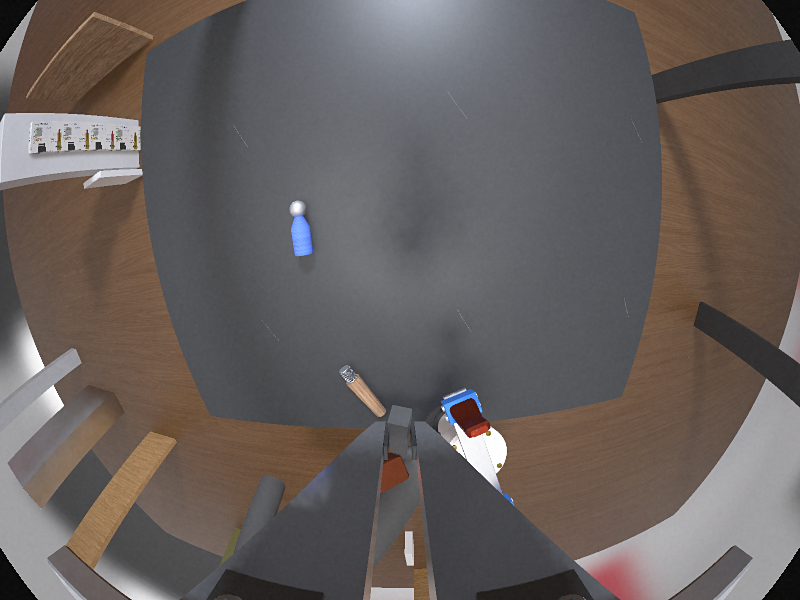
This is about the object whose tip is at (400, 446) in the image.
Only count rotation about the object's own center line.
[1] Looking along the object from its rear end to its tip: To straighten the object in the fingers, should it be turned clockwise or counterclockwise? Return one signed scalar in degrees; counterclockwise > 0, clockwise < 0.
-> 14

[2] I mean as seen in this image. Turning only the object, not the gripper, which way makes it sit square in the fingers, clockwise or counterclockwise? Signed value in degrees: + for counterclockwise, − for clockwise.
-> 14
